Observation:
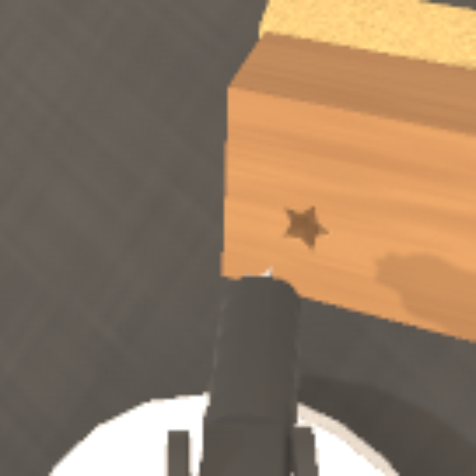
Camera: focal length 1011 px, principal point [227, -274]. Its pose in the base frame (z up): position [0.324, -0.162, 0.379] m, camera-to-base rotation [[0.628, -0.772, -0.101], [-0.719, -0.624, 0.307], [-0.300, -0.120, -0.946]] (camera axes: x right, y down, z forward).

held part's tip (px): [264, 287]
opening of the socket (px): [305, 227]
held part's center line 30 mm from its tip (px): [247, 458]
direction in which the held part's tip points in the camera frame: [0.10, -0.09, 0.99]
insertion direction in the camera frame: [0.32, -0.15, 0.94]
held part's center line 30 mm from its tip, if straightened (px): [189, 462]
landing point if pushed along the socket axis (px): [293, 219]
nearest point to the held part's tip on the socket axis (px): [277, 297]
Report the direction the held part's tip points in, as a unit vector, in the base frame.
[0.03, 0.29, -0.96]
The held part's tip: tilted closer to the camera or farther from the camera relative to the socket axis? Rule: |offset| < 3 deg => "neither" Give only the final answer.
farther
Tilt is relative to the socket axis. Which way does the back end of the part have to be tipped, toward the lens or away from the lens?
Away from the lens
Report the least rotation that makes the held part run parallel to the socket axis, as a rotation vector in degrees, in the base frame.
[-8, -10, -3]
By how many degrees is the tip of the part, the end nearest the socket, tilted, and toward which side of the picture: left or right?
11° to the left
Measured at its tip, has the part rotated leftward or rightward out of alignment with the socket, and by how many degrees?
Leftward, 11°
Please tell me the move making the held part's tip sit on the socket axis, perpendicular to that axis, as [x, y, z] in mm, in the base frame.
[0.3, -2.1, -0.3]
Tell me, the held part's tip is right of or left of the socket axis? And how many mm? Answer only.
left, 2.1 mm
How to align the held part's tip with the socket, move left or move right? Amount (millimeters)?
right, 2.1 mm
